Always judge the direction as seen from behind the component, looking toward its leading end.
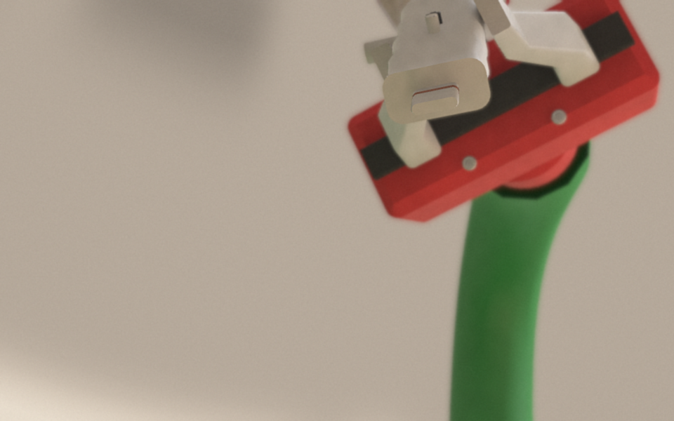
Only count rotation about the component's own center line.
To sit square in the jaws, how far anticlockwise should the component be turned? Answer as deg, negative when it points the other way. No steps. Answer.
-17
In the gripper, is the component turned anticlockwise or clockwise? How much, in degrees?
17 degrees anticlockwise
